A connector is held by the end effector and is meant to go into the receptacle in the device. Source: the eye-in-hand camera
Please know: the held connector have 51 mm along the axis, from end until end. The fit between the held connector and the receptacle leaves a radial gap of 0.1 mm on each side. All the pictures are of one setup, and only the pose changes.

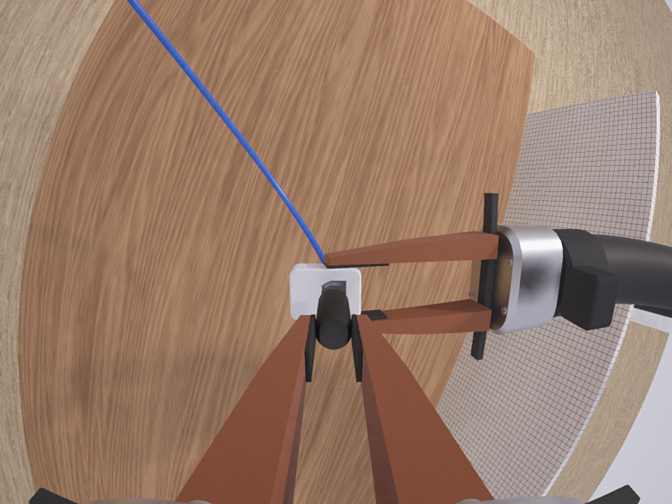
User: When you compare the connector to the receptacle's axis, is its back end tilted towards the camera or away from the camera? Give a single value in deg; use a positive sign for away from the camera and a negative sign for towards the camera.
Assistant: 0

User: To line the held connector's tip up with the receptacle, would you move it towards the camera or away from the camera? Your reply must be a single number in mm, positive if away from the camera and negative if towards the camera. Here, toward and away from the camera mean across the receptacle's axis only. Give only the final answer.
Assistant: 0.0

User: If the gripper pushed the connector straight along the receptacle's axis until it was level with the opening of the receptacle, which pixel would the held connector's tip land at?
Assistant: x=333, y=295

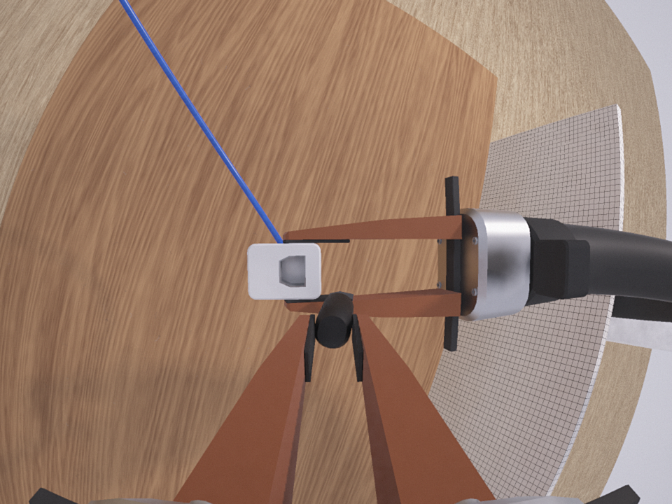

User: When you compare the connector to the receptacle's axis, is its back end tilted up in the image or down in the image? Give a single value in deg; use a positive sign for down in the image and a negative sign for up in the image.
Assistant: 3

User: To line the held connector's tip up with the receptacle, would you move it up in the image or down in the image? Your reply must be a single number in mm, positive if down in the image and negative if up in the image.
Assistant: -19.3

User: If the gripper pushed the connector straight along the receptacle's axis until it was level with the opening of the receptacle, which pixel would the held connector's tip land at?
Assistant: x=338, y=304

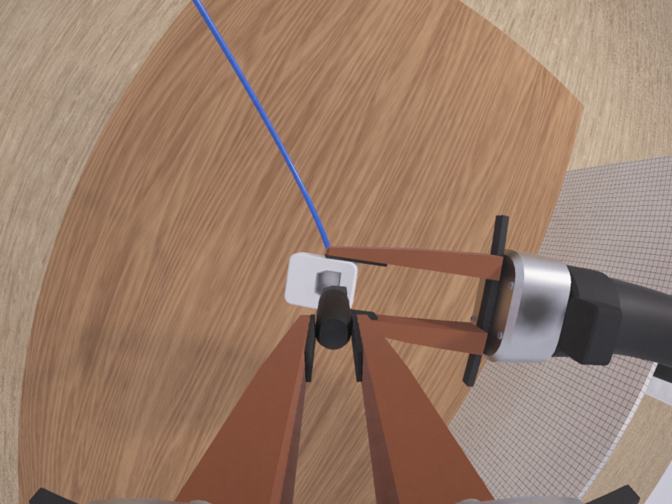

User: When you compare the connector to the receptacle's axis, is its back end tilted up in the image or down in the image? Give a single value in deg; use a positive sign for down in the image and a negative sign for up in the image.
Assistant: 7

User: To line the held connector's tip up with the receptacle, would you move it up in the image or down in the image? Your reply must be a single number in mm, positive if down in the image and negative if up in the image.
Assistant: -6.0

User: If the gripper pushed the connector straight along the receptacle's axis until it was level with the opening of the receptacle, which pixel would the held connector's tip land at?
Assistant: x=336, y=294
